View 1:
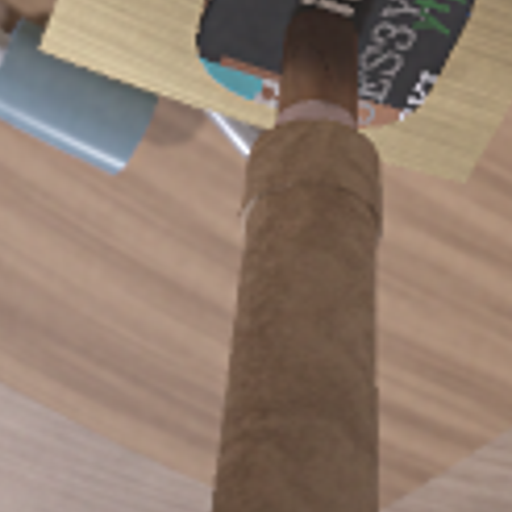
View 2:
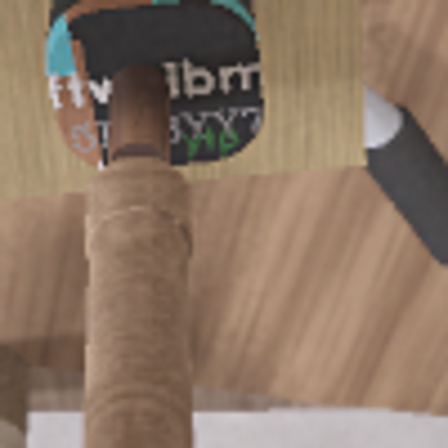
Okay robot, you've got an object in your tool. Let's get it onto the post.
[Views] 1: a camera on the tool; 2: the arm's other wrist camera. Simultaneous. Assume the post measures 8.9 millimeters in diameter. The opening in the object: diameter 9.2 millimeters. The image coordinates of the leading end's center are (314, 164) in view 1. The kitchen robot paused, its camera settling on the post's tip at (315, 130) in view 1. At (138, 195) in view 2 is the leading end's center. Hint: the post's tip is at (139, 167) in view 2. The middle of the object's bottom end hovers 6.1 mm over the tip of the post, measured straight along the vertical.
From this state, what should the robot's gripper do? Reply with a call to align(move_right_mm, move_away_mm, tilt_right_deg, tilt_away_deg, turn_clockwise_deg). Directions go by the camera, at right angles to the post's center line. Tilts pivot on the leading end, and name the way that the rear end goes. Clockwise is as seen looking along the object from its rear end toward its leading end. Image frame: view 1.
align(0.0, -0.1, 0, 0, 0)
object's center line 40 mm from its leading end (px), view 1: (298, 450)
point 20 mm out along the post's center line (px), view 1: (309, 250)
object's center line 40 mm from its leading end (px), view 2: (138, 417)
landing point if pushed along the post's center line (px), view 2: (138, 167)
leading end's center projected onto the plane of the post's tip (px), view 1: (315, 131)
